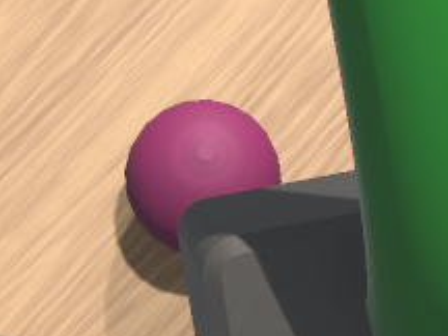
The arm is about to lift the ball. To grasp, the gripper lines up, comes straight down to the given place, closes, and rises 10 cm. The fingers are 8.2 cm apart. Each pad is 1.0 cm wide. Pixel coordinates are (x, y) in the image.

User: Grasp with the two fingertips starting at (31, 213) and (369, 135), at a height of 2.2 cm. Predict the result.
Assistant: It's held firmly, and lifts cleanly.
